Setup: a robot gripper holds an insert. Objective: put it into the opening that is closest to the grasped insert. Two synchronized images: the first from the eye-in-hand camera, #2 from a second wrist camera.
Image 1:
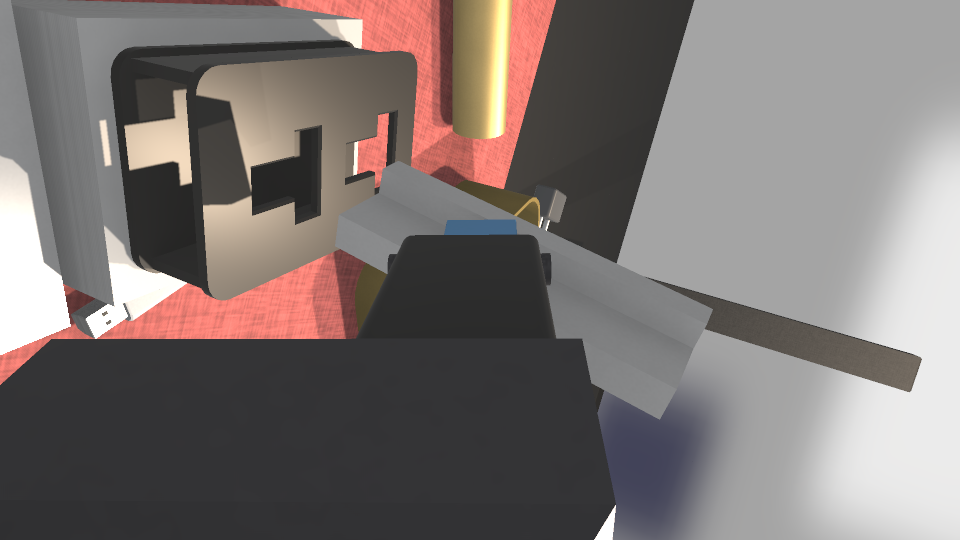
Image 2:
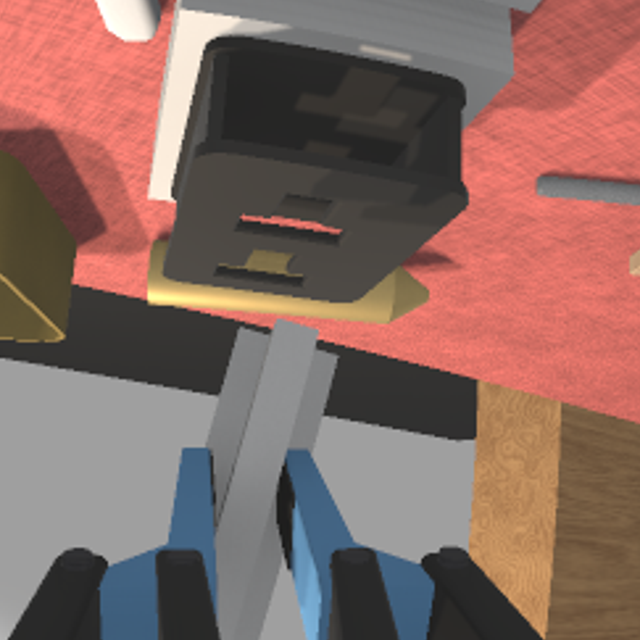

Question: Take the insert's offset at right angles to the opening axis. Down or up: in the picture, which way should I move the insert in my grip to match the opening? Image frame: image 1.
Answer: up

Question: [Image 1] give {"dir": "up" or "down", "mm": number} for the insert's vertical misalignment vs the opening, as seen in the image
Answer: {"dir": "down", "mm": 2.5}

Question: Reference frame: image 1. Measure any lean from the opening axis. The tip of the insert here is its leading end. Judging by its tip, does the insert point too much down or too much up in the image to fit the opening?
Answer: up

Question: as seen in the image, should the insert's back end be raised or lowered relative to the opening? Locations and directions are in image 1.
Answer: it should be raised.

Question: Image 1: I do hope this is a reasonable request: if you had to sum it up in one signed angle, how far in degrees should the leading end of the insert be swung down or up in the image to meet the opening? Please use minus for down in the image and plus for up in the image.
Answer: -9°

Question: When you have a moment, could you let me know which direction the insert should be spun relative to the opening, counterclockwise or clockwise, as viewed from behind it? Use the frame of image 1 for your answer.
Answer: Clockwise

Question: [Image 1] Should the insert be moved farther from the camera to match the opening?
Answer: Yes

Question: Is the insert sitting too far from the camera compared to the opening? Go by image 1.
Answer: No

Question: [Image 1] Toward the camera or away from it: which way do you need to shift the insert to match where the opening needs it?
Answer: Away

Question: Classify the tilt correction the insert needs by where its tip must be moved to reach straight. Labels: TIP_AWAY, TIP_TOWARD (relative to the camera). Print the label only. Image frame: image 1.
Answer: TIP_AWAY
